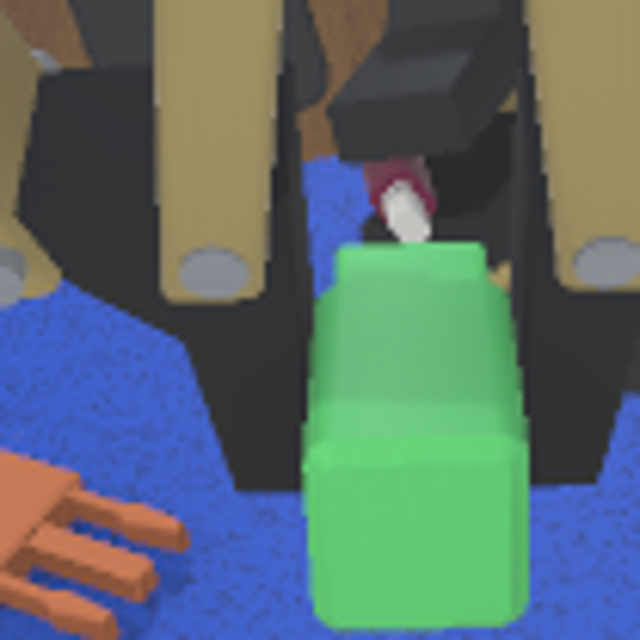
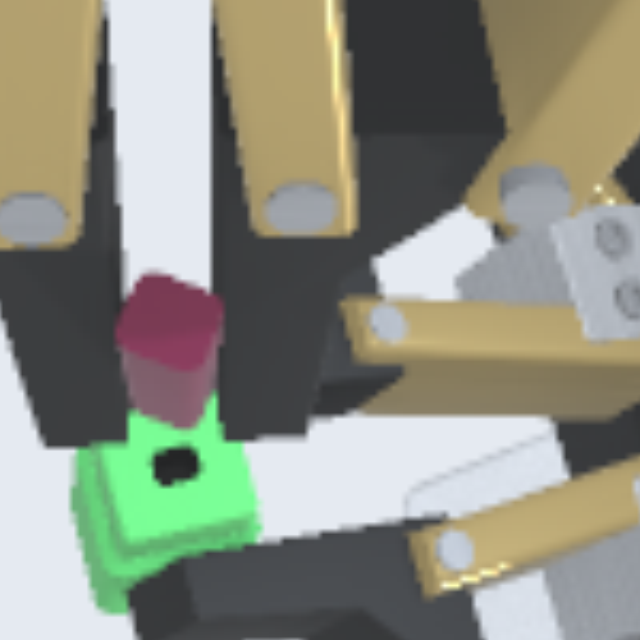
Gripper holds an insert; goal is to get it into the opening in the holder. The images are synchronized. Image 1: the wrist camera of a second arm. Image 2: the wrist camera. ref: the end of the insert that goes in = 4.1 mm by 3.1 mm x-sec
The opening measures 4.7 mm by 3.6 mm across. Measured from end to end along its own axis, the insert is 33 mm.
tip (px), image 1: [410, 228]
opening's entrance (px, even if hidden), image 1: [412, 313]
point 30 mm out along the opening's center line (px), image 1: [409, 171]
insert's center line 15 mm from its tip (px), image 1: [397, 181]
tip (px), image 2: [173, 409]
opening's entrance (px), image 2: [176, 465]
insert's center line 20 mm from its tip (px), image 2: [171, 360]
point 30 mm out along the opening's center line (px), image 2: [206, 371]
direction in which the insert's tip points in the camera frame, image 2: [0.00, 0.14, 0.99]
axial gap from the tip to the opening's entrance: 21.0 mm
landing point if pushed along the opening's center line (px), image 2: [156, 470]
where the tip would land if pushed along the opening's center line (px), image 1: [412, 333]
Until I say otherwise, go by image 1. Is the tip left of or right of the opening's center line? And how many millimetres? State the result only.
0.1 mm left
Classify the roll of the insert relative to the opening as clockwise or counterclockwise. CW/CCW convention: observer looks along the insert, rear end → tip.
clockwise
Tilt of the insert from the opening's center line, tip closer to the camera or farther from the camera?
closer
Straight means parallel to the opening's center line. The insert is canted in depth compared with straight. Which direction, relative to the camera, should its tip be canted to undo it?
Away from the camera
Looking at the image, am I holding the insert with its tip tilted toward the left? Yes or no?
No
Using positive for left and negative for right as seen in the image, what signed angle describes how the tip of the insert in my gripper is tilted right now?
-5°
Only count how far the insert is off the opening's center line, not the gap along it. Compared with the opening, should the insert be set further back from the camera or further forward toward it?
Further forward
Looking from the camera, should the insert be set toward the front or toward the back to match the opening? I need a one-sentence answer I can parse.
It should be set toward the front.
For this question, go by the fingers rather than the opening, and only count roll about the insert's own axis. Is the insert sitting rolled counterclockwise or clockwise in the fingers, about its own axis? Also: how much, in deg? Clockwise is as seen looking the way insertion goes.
Can't tell exactly from this view: somewhere between 41 deg clockwise and 7 deg clockwise. A closer look or another angle would help.
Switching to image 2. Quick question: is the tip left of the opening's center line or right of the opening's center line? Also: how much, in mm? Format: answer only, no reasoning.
1.7 mm left
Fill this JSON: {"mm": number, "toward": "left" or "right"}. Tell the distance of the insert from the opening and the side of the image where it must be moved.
{"mm": 1.7, "toward": "right"}
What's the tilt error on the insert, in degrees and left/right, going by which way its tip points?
3° right
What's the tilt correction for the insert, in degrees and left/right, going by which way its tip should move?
3° left
